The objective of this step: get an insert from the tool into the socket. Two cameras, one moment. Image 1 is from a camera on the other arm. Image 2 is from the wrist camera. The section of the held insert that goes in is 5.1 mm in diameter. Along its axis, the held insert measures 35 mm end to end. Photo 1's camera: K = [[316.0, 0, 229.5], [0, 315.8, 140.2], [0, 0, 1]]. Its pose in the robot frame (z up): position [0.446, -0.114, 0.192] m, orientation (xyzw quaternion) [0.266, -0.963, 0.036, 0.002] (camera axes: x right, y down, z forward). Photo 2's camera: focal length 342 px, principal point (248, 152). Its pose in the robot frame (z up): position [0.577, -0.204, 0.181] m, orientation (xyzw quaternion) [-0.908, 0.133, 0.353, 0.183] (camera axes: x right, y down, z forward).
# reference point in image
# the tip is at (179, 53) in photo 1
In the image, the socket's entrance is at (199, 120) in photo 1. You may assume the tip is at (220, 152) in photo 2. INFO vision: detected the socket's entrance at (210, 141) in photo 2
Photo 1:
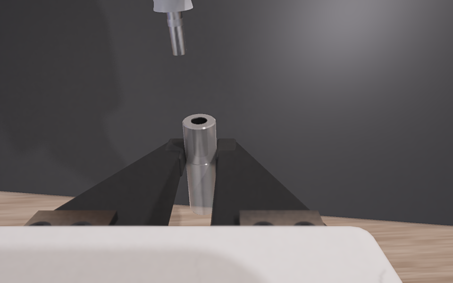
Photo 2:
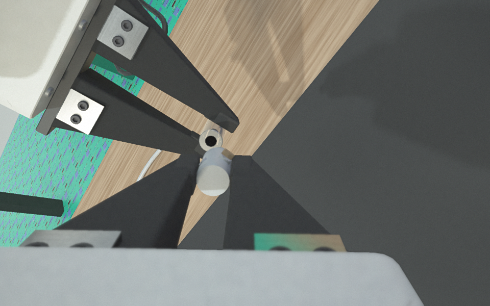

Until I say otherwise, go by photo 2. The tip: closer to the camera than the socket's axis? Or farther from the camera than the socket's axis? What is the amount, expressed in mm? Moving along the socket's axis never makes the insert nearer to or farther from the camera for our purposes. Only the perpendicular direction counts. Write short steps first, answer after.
Photo 2: tip at (220, 152), socket at (210, 141)
Photo 1: tip at (179, 53), socket at (199, 120)
Let g be the gap along the axis, d the offset away from photo 2's camera, and s the offset to the right in photo 2
s ≈ 5.6 mm
In photo 2 it looks 3.3 mm out along the axis: 0.32 g + 0.95 d - 0.05 s = 3.3
In photo 1 it looks 23.1 mm out along the axis: 0.89 g + 0.09 d + 0.44 s = 23.1
Solving: g = 23.6 mm, d = -4.2 mm
Answer: 4.2 mm closer
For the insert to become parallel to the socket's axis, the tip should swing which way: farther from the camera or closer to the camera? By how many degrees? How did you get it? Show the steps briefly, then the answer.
If it were straight, the insert would be seen about 20° from end-on
It's seen about 17° from end-on
Its tail end leans 20 - 17 = 3° closer to the camera, so its tip points farther from the camera
Answer: 3° closer
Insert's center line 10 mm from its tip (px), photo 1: (175, 22)
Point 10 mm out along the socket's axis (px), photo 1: (197, 95)
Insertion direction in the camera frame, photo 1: [0.00, 0.86, 0.51]
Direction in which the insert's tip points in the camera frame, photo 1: [0.05, 0.85, 0.53]
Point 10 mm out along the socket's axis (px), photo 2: (208, 147)
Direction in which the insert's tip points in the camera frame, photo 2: [-0.01, -0.28, 0.96]
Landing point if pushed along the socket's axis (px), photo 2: (223, 136)
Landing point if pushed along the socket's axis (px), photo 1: (184, 115)
